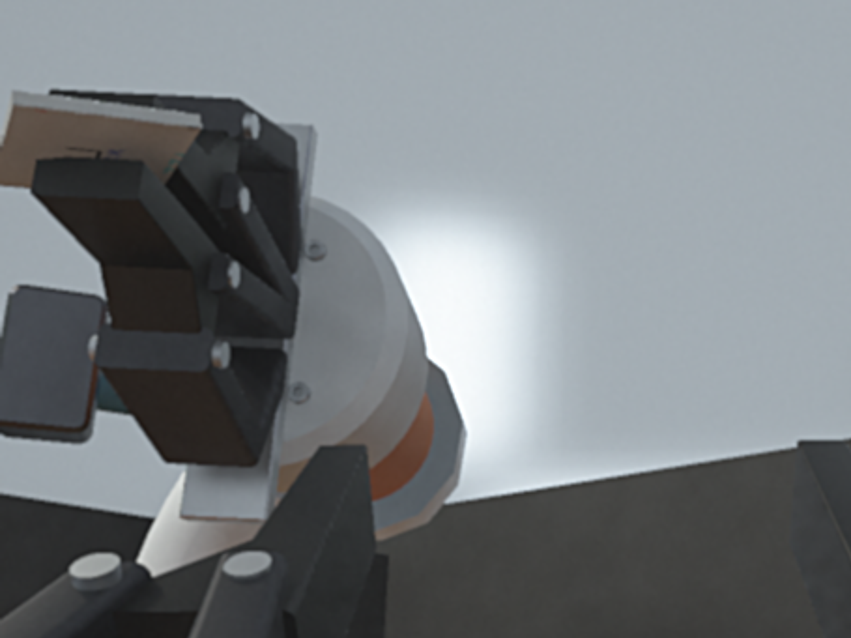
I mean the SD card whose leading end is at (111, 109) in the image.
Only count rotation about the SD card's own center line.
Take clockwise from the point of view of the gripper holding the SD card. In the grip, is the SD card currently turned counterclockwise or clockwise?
clockwise
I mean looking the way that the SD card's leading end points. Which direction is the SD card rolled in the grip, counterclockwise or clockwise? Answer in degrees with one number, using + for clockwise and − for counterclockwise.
10
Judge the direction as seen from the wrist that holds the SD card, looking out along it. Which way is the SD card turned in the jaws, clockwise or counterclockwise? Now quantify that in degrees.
10 degrees clockwise
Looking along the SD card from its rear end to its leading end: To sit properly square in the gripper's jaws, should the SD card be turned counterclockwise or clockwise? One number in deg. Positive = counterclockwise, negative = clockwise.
10
